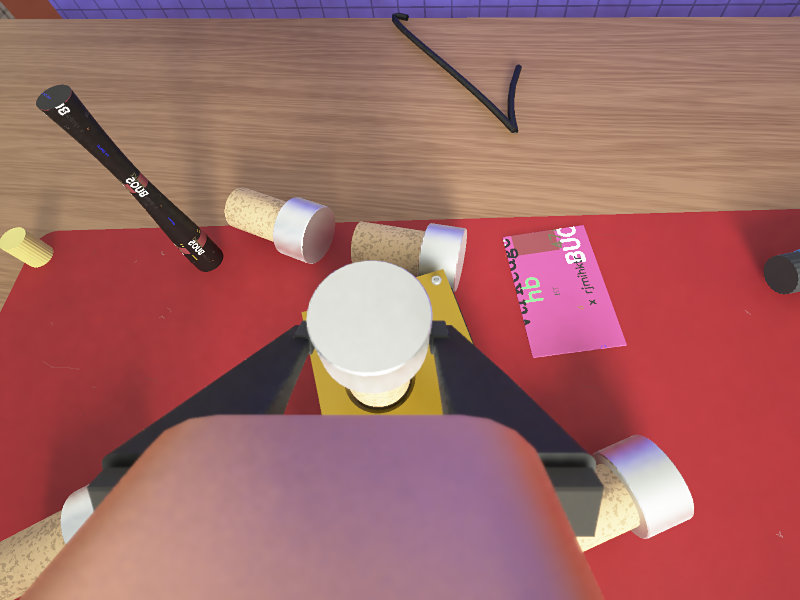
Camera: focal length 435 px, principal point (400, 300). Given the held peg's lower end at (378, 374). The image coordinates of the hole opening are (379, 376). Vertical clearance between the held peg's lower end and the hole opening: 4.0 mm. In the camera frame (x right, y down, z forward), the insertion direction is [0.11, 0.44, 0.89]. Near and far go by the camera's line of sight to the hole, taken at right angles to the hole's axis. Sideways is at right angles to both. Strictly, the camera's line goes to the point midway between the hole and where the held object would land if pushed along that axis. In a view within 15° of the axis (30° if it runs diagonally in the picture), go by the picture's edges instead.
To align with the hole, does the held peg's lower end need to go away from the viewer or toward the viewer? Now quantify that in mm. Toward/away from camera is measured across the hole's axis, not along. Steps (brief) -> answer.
Tip at (378, 374), hole at (379, 376)
Gap along the axis ≈ 4.0 mm
Pushed straight in, it lands at (380, 377)
Its miss has a component of 0.6 px toward the viewer
Scale that way ≈ 2.08 px/mm
Offset = 0.6 / 2.08 = 0.3 mm
Answer: away, 0.3 mm
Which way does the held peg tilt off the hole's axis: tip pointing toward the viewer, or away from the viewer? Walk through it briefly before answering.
Tip at (378, 374)
50 mm back along its center line: (372, 333)
If it were straight, that would be at (356, 333)
The difference has a component of 7.6 px toward the viewer
At about 2.61 px/mm, that's 7.6 / 2.61 = 2.9 mm
Its tail end leans asin(2.9 / 50) = 3° that way, so its tip points away from the viewer
Answer: away
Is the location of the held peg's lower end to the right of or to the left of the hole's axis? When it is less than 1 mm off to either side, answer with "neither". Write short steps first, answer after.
Tip at (378, 374), hole at (379, 376)
Gap along the axis ≈ 4.0 mm
Pushed straight in, it lands at (380, 377)
Its miss has a component of 0.4 px to the right
Scale that way ≈ 2.2 px/mm
Offset = 0.4 / 2.2 = 0.2 mm
Answer: neither
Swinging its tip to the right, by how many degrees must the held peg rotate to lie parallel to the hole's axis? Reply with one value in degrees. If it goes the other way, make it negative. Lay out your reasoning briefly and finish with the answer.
Tip at (378, 374)
50 mm back along its center line: (372, 333)
If it were straight, that would be at (356, 333)
The difference has a component of 14.2 px to the right
At about 2.89 px/mm, that's 14.2 / 2.89 = 4.9 mm
Its tail end leans asin(4.9 / 50) = 6° that way, so its tip points to the left
Answer: 6
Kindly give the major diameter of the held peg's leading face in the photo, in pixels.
64 px
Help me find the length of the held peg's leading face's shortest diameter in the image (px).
61 px
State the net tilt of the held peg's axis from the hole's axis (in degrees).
7 degrees
